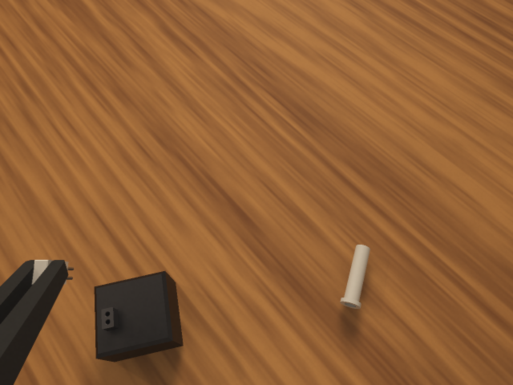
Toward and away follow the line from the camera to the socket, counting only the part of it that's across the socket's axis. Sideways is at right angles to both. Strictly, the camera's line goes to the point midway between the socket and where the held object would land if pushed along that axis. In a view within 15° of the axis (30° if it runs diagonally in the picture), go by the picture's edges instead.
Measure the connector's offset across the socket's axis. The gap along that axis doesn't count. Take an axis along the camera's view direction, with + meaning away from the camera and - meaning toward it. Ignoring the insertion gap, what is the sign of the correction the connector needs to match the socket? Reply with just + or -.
-
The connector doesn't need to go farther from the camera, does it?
No, it doesn't.
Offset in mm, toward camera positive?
-7 mm
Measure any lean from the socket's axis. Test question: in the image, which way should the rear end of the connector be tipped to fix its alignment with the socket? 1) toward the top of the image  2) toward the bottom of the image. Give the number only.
1
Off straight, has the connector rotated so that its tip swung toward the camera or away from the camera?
Away from the camera
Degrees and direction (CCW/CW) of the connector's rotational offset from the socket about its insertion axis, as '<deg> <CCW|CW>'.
13 CW
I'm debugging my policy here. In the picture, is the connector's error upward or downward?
Upward
